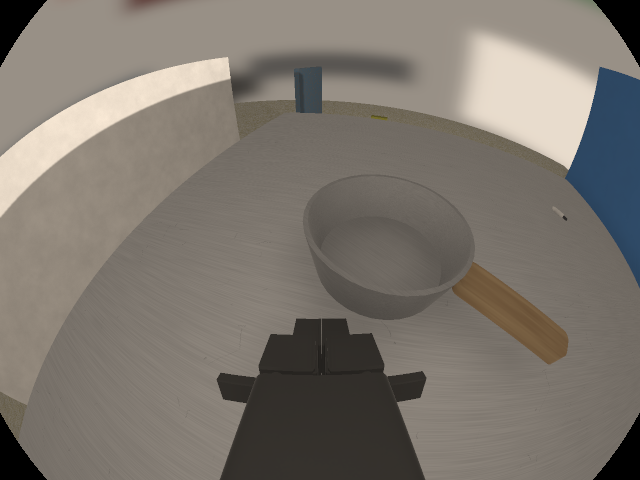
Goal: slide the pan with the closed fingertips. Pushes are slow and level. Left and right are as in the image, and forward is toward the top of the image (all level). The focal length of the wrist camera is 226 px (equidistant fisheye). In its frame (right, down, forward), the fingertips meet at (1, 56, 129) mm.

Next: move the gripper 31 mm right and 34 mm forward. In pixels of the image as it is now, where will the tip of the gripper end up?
(365, 286)

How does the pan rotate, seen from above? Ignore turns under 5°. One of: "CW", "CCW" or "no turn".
no turn
